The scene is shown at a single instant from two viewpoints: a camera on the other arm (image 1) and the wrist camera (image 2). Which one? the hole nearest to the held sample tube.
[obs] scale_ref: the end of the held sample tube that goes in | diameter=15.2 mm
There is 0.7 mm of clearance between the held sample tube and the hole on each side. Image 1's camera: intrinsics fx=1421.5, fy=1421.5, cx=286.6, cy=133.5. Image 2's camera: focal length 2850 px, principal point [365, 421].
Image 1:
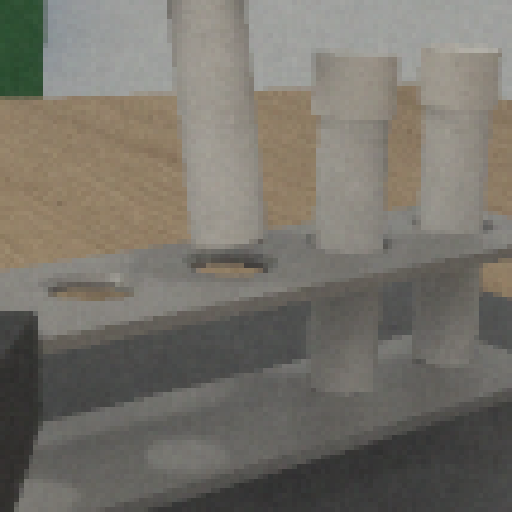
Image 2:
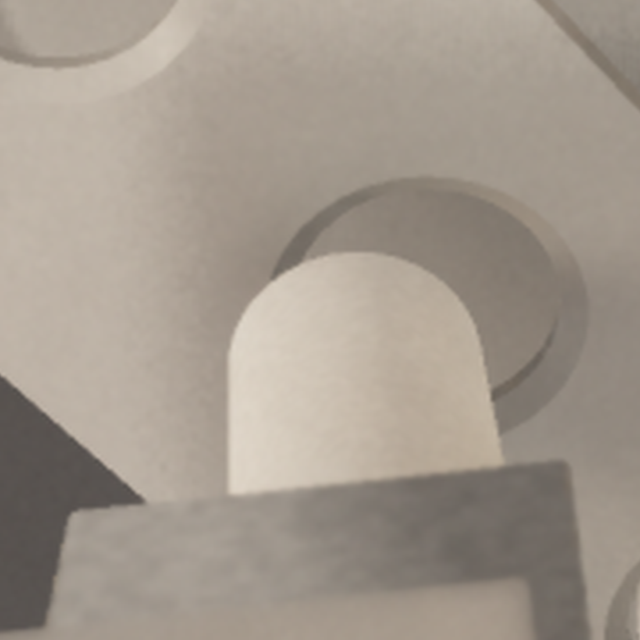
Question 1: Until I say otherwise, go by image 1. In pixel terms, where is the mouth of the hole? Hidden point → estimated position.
[229, 262]

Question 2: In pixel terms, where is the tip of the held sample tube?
[229, 243]

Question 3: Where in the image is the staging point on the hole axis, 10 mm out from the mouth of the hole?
[231, 213]

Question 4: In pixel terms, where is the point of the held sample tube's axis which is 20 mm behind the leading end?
[220, 143]

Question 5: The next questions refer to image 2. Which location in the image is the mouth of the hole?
[426, 317]

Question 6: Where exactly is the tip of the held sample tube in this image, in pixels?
[354, 361]

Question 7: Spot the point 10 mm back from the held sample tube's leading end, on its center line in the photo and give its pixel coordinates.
[362, 437]

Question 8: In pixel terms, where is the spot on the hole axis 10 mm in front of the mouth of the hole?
[428, 408]

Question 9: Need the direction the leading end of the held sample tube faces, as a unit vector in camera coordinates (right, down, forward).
[-0.05, -0.45, 0.89]

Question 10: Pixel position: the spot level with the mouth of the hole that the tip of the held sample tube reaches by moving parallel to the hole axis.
[355, 318]

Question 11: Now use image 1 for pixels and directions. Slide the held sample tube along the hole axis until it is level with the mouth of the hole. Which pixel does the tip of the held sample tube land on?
[228, 267]

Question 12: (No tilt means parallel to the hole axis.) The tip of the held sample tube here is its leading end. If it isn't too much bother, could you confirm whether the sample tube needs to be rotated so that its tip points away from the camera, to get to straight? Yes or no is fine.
Yes

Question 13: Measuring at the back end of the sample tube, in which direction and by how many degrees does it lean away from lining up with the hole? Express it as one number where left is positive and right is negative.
+7°

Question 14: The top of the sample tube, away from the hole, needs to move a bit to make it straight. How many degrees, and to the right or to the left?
7° to the right

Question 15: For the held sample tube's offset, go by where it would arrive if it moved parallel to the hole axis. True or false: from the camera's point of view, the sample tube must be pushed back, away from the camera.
True
